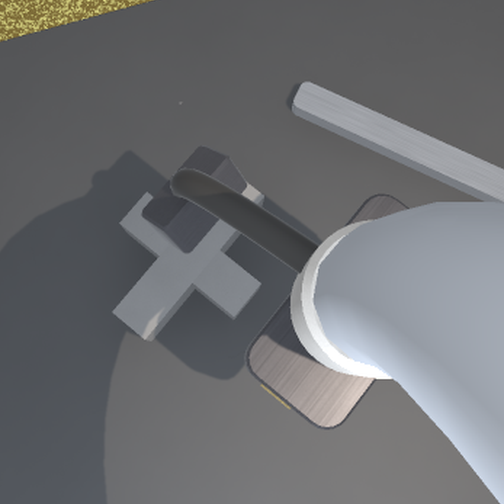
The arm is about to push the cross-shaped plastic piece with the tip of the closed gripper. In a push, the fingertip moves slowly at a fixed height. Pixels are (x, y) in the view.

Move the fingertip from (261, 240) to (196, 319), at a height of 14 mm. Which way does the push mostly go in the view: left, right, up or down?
down

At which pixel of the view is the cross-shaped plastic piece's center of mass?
(191, 257)

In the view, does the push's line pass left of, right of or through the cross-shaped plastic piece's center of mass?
Right of it

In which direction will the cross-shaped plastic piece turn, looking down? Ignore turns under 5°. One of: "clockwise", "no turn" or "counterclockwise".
clockwise
